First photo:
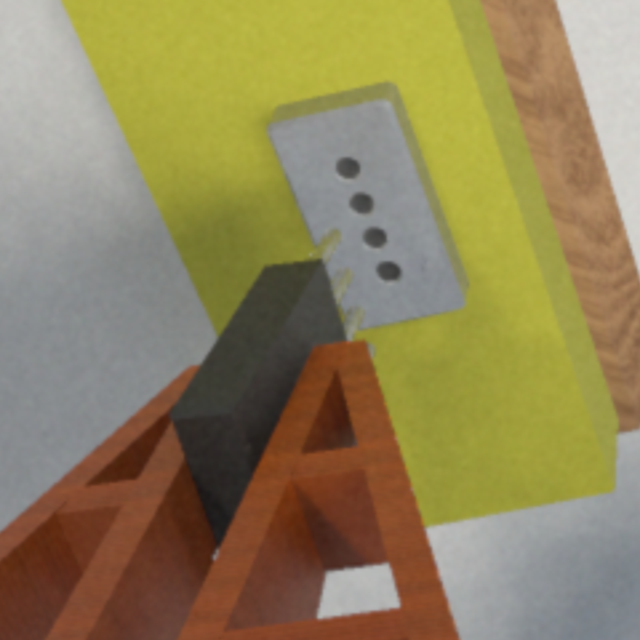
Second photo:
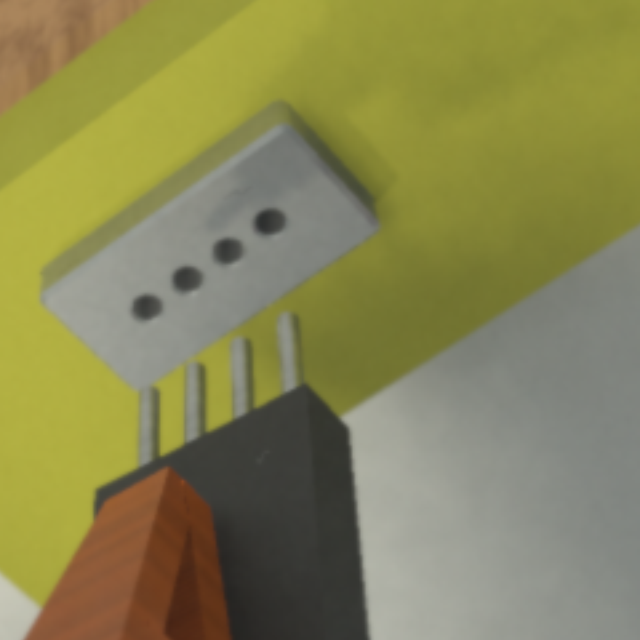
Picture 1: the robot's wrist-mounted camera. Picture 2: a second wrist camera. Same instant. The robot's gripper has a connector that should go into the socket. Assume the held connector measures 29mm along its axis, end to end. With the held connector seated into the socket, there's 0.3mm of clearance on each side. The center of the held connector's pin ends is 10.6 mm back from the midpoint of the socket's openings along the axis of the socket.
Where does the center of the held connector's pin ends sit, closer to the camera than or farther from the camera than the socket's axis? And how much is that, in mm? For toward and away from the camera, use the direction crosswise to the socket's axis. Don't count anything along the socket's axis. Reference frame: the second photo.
0 mm
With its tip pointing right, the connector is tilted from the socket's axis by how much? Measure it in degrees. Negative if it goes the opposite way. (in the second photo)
2
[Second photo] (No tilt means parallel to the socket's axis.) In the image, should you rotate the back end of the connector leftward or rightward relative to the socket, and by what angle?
Rightward, 2°
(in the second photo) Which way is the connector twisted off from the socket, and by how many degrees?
Clockwise, 3°
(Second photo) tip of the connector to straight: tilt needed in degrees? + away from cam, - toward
+7°
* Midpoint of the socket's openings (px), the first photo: (368, 222)
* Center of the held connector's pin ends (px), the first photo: (351, 293)
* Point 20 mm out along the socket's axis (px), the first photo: (327, 361)
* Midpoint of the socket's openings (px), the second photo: (208, 266)
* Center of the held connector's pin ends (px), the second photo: (217, 357)
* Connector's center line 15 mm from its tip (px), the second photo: (222, 542)
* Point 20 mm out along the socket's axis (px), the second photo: (224, 458)
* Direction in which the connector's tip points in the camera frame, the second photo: [0.01, -0.62, 0.78]
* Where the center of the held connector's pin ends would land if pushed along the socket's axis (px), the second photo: (210, 263)
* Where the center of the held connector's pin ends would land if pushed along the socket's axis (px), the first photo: (370, 224)
